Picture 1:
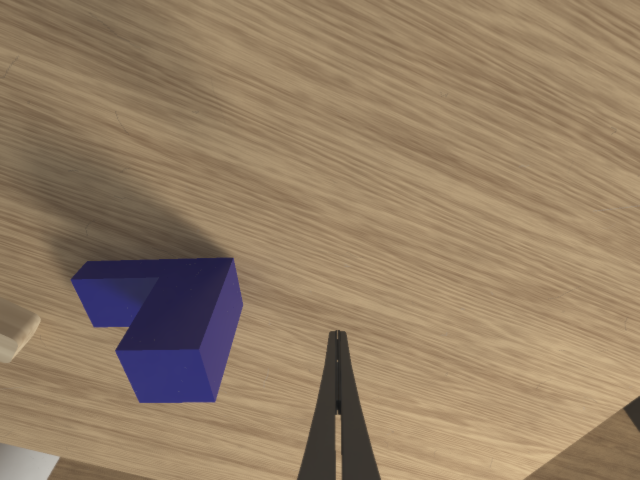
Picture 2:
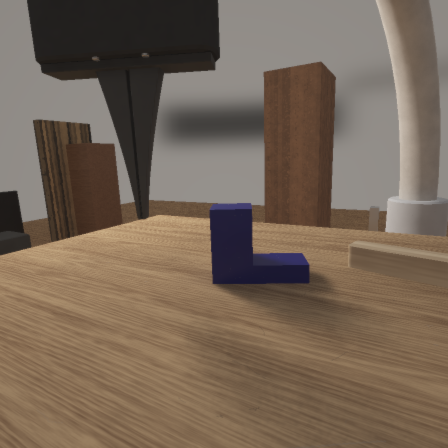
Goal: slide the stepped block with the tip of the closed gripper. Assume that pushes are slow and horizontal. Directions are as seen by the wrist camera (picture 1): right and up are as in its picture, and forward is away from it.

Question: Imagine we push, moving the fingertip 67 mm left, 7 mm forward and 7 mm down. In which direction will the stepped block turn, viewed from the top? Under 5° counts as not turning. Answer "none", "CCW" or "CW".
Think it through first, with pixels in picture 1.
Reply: The push goes from (337, 336) to (167, 350).
In picture 1, it goes mostly left.
The center of mass is at (174, 315). Projected to the push's height, it's at (149, 366).
The push's line passes above the center of mass.
Pushing left, above the center of mass, turns it counterclockwise.
Answer: CCW
